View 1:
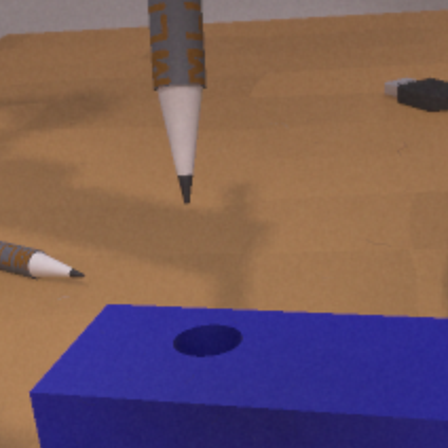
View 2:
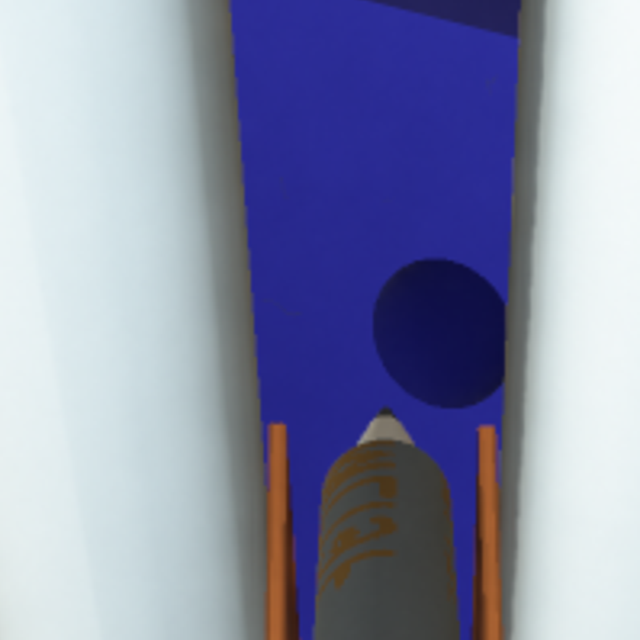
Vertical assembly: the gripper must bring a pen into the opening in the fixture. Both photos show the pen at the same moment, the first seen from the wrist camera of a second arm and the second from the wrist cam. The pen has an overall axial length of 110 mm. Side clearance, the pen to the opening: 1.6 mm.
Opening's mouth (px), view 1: (207, 340)
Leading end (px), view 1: (186, 203)
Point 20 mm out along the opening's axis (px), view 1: (194, 221)
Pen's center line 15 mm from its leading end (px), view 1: (180, 103)
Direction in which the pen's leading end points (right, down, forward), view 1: [0.05, 0.99, 0.13]
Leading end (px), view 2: (385, 412)
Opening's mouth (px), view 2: (443, 334)
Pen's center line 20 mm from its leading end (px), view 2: (386, 518)
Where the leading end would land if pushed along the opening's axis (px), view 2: (488, 318)
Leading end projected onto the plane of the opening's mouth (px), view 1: (201, 330)
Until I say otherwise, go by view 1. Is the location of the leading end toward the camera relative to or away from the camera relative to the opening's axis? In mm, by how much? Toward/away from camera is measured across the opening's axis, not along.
4 mm away
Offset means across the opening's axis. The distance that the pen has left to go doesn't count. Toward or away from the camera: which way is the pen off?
Away from the camera
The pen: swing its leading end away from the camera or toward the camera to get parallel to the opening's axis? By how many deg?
20 degrees away
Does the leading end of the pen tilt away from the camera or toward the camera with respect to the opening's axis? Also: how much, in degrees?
20 degrees toward
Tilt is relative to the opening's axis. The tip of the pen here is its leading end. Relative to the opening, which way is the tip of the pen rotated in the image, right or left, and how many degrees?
Left, 3 degrees
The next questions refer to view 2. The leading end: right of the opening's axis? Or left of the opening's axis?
Right
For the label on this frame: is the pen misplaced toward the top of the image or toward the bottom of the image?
Top
